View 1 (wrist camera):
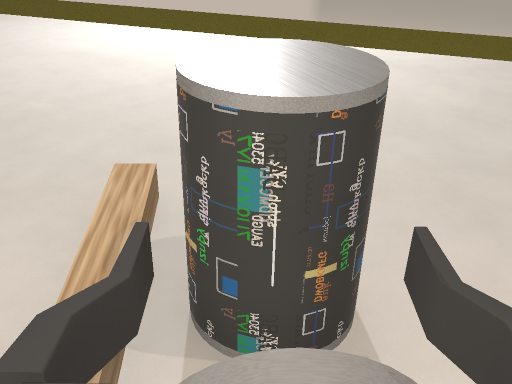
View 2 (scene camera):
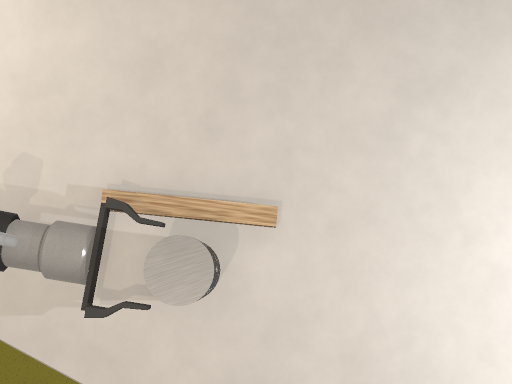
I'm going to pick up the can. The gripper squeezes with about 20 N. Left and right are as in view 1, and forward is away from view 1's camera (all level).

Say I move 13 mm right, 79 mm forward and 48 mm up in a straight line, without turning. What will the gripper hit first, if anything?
The can
